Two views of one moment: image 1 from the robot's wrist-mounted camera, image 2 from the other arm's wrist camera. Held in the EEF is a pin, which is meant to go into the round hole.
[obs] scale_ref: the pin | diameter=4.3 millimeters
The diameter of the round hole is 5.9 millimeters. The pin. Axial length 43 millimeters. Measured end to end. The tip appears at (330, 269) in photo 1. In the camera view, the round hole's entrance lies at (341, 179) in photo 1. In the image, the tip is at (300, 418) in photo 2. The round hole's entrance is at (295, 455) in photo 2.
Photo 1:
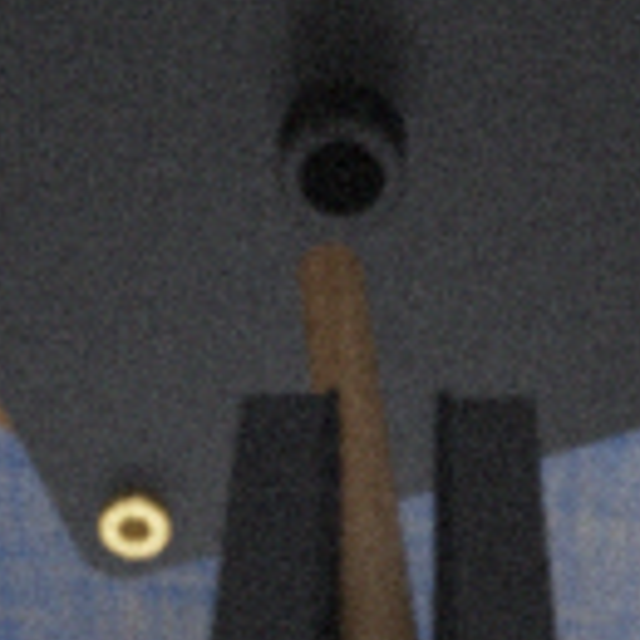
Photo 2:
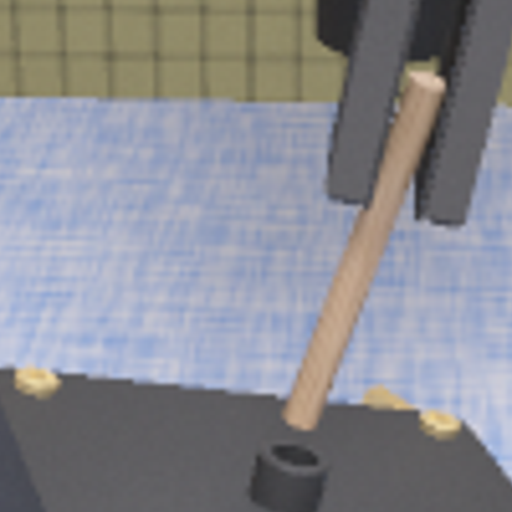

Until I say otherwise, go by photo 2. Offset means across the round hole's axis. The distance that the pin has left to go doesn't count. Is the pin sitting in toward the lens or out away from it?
in
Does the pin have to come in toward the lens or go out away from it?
out
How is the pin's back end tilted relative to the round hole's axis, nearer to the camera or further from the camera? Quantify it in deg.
nearer, 7 deg
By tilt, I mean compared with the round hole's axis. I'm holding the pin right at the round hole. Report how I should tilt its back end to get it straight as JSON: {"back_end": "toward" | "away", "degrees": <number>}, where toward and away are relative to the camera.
{"back_end": "away", "degrees": 7}
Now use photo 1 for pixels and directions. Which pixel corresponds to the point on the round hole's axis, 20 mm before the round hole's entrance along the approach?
(340, 335)
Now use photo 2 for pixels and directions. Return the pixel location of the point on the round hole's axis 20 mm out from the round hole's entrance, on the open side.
(336, 299)
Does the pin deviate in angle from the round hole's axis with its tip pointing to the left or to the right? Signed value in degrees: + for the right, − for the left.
-5
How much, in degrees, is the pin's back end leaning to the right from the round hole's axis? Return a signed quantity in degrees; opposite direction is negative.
5
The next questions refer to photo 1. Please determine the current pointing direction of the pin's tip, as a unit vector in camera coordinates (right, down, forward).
[-0.10, -0.61, 0.78]
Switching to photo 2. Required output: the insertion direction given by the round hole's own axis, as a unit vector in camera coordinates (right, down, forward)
[-0.23, 0.85, 0.47]
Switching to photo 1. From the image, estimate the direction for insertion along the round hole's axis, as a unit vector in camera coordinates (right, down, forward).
[-0.02, -0.51, 0.86]
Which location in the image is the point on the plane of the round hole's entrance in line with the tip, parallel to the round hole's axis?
(330, 225)
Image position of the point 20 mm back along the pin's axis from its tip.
(357, 477)
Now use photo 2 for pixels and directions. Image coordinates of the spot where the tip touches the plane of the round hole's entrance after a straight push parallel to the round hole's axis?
(287, 465)
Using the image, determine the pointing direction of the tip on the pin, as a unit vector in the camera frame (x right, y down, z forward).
[-0.30, 0.76, 0.58]
